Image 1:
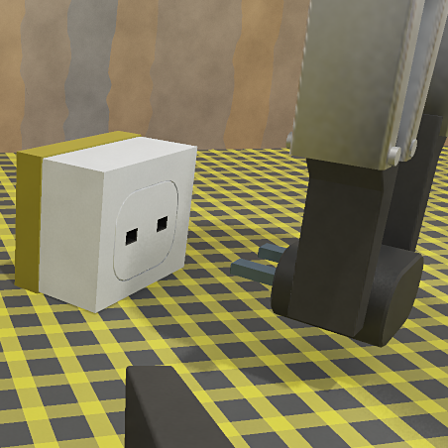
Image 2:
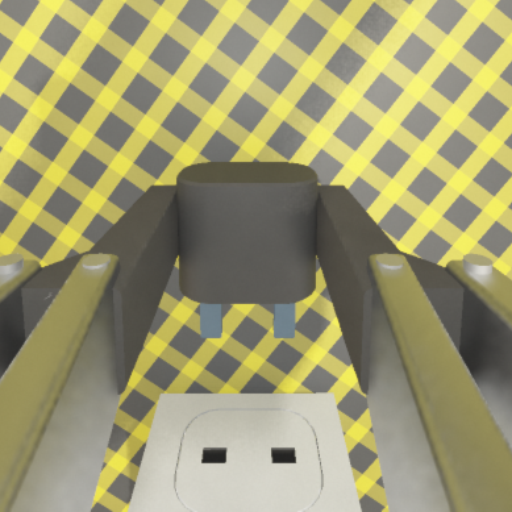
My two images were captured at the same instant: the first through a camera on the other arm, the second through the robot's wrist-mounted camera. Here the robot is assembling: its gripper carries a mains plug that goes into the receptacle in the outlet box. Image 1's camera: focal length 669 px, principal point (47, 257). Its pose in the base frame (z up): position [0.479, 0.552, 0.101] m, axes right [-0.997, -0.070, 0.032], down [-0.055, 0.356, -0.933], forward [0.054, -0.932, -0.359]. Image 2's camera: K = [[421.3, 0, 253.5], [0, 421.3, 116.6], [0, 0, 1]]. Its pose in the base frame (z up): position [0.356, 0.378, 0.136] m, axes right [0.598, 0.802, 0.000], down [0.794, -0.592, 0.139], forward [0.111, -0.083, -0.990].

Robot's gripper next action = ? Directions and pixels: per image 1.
It's lined up and straight, so slide it straight in.

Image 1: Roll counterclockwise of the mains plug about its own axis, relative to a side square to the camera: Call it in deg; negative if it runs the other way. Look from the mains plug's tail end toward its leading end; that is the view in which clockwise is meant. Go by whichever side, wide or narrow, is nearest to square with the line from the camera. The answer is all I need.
20.9
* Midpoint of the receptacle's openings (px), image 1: (147, 230)
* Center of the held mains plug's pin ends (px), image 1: (247, 257)
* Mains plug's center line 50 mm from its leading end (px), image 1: (400, 299)
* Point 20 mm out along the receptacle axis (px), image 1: (193, 242)
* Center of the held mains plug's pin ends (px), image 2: (247, 334)
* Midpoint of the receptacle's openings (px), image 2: (248, 455)
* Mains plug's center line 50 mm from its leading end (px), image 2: (247, 175)
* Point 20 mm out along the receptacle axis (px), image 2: (248, 398)
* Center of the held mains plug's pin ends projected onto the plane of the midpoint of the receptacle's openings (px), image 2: (248, 455)
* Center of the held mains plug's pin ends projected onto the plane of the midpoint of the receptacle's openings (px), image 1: (147, 230)
